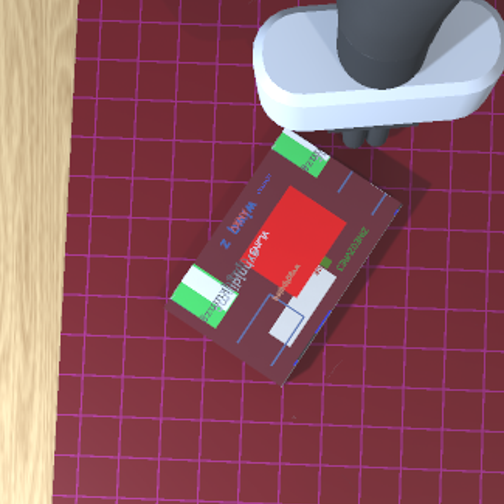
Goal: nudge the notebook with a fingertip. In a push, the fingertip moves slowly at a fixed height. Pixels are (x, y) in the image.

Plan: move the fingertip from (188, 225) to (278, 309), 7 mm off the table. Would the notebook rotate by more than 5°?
Yes.
